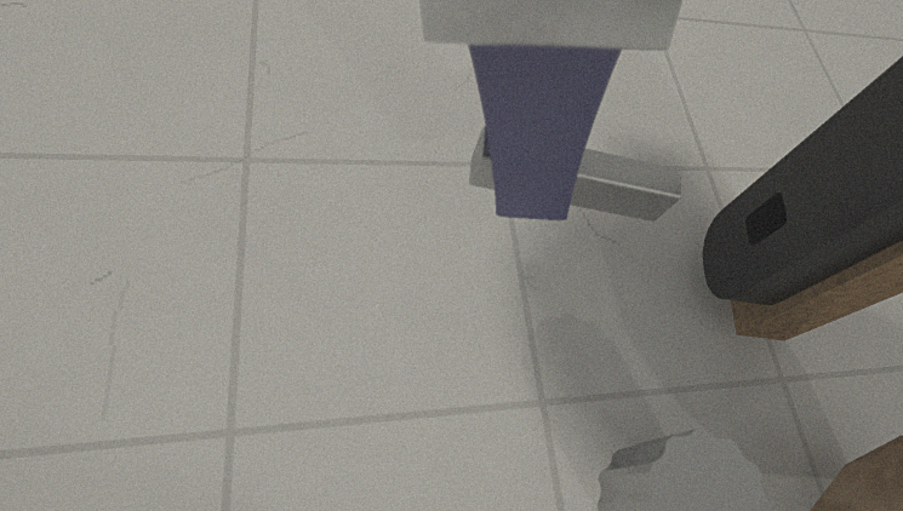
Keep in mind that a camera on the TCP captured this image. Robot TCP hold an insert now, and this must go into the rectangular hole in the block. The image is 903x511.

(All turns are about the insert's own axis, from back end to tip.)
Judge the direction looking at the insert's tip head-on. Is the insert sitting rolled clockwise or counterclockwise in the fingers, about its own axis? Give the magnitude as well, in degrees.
Counterclockwise, 11.2 deg
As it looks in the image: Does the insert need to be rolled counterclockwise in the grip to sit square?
Yes
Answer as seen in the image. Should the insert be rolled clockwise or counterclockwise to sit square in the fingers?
Counterclockwise
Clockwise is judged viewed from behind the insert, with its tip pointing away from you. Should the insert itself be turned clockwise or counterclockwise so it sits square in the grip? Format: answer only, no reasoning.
Counterclockwise
